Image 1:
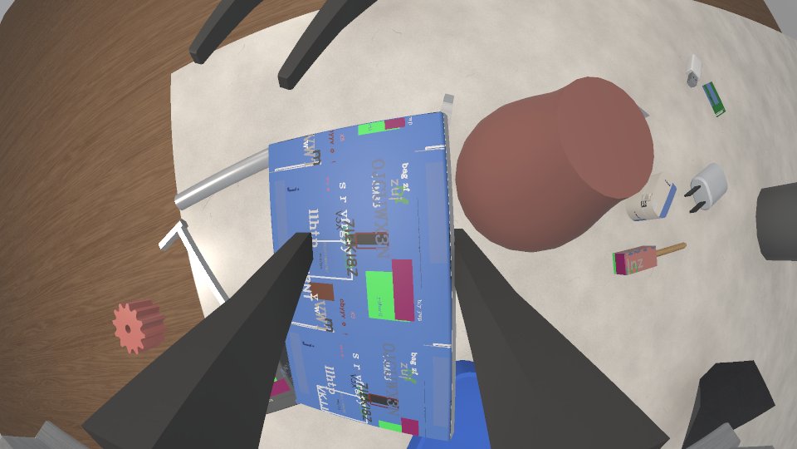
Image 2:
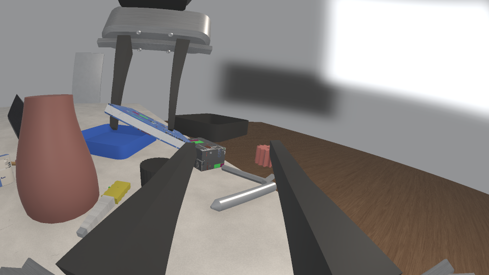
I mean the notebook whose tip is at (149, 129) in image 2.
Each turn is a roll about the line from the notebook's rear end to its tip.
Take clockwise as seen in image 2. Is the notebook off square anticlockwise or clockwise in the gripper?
clockwise
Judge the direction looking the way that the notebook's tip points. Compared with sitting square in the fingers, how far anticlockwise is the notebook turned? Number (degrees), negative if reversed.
23.5
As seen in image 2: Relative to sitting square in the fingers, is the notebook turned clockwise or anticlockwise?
clockwise
